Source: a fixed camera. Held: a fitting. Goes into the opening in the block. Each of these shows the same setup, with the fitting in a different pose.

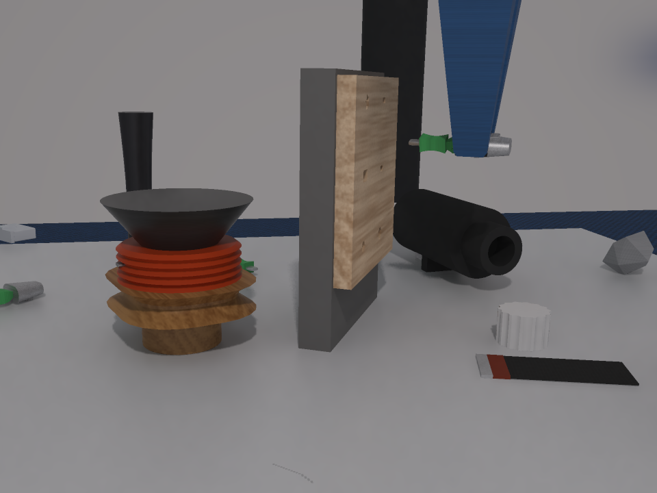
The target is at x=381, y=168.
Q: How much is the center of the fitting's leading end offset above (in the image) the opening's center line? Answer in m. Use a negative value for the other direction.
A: 0.011

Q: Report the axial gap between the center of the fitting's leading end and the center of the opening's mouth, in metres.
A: 0.011 m

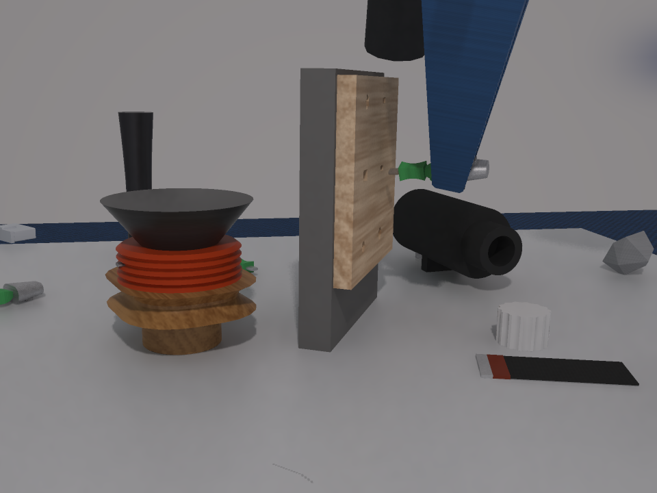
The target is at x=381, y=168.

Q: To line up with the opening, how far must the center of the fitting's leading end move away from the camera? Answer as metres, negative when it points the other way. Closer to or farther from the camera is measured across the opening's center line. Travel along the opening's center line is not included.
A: -0.002

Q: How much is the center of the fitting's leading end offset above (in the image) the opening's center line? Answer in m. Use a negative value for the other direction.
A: -0.001

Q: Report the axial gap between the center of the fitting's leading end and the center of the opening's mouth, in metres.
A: 0.003 m

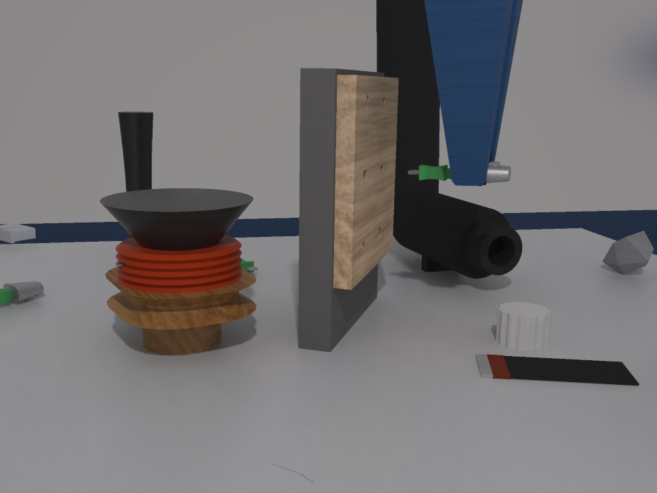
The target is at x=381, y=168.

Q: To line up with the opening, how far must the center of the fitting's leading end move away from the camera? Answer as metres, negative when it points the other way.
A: 0.000

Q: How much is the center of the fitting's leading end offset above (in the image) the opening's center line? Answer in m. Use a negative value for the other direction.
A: -0.001

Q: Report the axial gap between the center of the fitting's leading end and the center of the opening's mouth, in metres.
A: 0.011 m

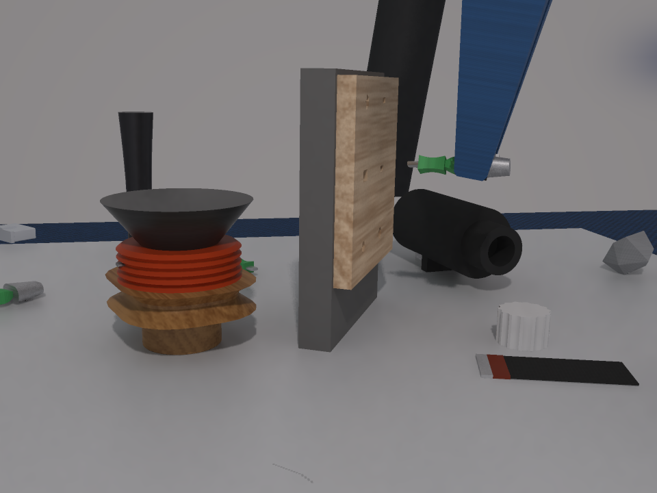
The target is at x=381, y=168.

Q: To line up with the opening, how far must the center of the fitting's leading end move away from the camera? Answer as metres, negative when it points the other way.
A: 0.003

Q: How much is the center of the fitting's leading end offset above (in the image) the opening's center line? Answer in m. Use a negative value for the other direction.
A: 0.002

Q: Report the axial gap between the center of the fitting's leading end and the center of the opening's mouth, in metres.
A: 0.011 m

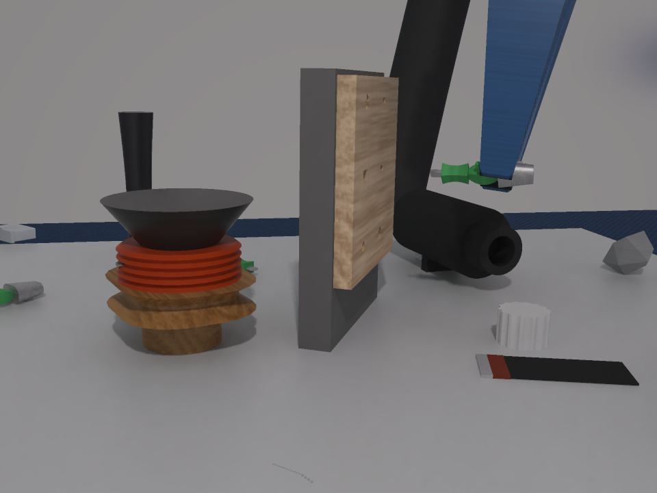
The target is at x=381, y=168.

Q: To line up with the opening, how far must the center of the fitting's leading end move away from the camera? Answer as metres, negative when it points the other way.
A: 0.001

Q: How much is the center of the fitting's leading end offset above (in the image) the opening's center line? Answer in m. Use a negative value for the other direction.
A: -0.001

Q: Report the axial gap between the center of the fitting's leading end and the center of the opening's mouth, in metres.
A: 0.020 m

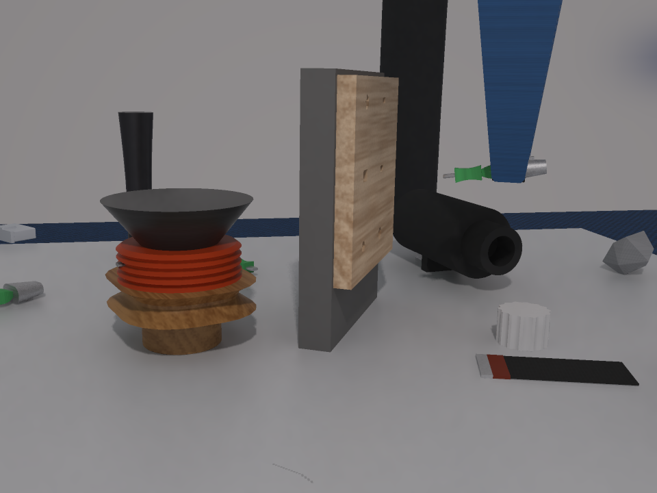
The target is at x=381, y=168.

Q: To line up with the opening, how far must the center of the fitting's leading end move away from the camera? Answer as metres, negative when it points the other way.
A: -0.003

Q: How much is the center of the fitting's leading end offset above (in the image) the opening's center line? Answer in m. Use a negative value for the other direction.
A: -0.002

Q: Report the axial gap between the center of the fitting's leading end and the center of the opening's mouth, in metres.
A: 0.025 m

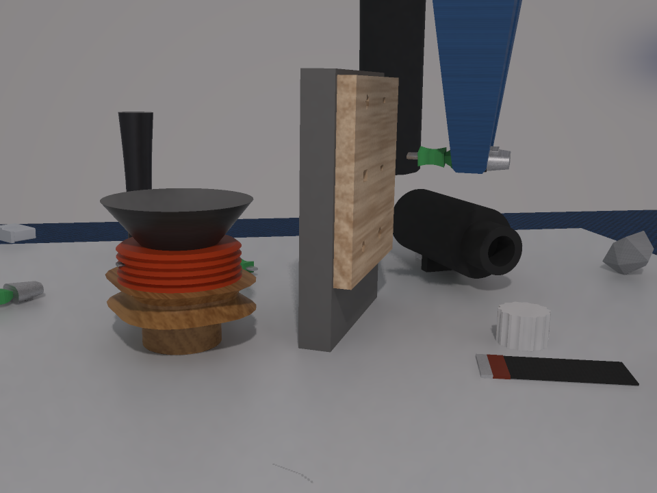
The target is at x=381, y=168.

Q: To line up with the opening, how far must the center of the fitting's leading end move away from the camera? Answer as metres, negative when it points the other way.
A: 0.004

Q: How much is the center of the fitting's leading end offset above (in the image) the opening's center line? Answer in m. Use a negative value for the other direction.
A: 0.006

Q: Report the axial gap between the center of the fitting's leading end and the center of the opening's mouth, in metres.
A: 0.011 m

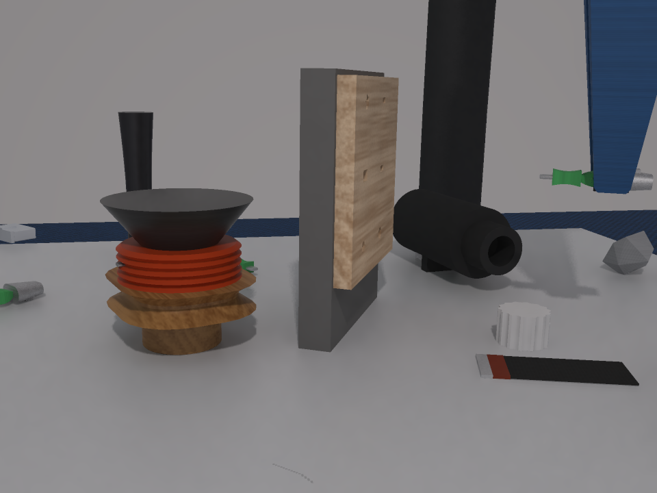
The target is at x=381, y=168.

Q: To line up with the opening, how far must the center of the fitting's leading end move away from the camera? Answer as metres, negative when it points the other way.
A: 0.000

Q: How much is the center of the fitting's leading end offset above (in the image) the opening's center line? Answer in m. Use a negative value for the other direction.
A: 0.000

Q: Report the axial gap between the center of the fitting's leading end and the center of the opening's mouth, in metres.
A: 0.063 m
